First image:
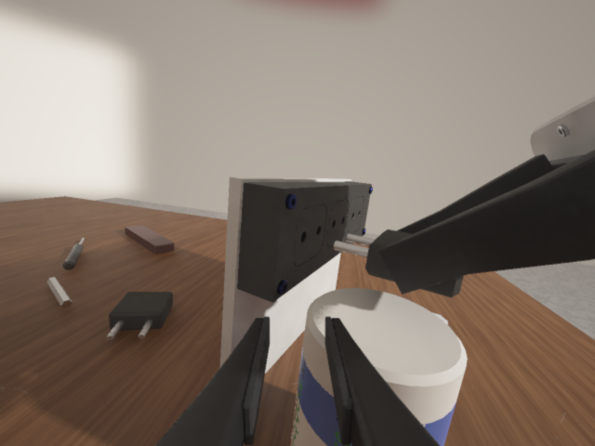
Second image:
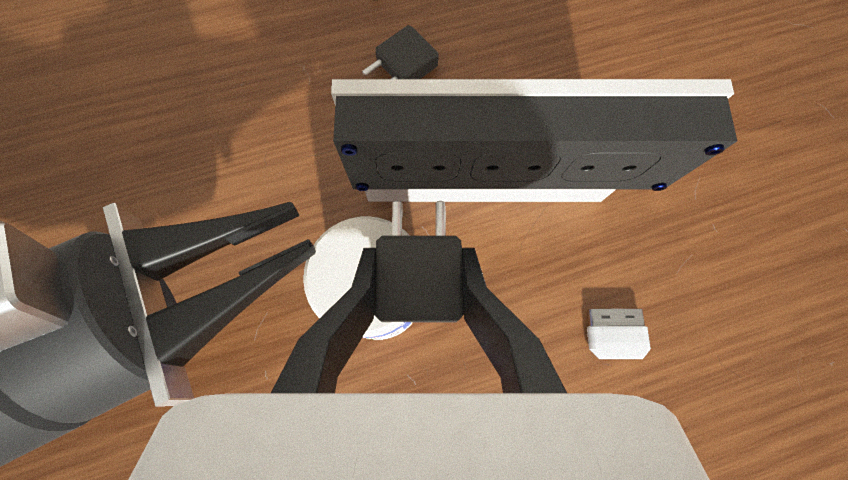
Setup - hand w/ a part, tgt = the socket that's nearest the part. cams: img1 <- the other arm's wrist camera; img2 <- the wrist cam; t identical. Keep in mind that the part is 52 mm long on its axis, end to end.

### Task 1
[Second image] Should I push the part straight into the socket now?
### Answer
Yes. It's lined up and straight, so guide it straight in.
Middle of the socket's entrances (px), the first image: (311, 233)
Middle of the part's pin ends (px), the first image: (340, 240)
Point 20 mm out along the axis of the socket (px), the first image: (348, 242)
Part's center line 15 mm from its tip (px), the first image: (370, 247)
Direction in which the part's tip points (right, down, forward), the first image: [-0.88, -0.19, 0.44]
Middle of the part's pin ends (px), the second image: (418, 202)
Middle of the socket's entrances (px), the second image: (418, 168)
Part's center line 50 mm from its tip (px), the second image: (419, 316)
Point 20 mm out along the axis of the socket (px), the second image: (418, 209)
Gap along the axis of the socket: 16 mm
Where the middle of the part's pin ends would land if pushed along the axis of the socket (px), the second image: (418, 168)
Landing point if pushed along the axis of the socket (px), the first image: (312, 234)
